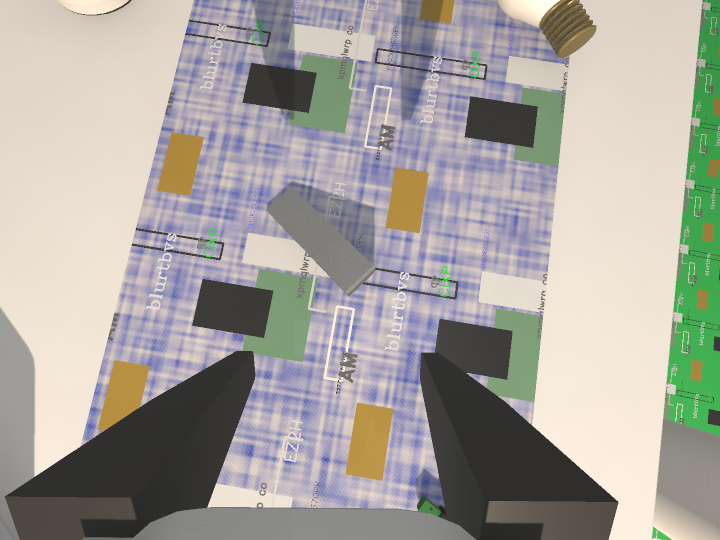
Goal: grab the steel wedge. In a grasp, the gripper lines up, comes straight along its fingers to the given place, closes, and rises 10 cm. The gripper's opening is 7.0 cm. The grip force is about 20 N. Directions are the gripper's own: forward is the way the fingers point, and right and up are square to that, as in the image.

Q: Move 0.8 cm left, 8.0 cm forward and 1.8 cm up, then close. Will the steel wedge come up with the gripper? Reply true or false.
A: false

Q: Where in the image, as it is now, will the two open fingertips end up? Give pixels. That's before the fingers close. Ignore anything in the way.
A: [274, 268] and [389, 269]
